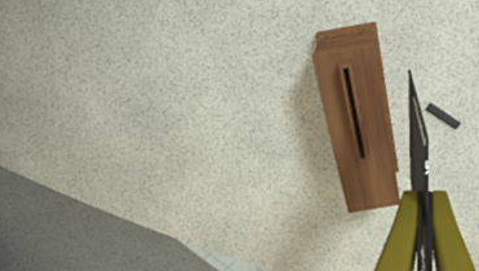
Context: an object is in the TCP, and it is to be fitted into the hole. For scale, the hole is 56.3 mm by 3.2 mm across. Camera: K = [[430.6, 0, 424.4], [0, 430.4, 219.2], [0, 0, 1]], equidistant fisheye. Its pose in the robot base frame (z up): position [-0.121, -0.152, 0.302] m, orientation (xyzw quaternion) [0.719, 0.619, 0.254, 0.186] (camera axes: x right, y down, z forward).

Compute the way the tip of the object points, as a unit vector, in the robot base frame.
[0.07, 0.04, -1.00]

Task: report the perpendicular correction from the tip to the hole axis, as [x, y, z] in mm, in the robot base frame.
[7.4, -27.9, 0.0]

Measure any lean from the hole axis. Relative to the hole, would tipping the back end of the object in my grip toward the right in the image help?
Yes

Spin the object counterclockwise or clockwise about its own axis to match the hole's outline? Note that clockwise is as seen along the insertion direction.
counterclockwise

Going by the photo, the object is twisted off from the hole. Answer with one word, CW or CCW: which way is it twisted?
CW

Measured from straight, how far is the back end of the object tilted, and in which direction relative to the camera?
4°, toward the camera

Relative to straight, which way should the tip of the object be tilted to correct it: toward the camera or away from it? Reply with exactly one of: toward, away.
toward

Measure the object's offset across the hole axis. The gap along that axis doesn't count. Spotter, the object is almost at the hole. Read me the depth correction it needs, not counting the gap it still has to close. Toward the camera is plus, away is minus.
-9 mm

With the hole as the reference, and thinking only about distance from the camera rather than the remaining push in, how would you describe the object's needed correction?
Further from the camera

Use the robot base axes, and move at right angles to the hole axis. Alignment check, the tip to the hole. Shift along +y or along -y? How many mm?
-y, 28 mm

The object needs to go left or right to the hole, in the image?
Left

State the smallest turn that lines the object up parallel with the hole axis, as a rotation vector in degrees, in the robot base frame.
[-2, 4, 0]
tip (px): (410, 126)
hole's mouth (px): (354, 115)
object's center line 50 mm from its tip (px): (417, 172)
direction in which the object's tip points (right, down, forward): [-0.09, -0.53, 0.84]
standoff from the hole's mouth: 44 mm
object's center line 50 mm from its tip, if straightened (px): (424, 180)
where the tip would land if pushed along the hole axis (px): (401, 94)
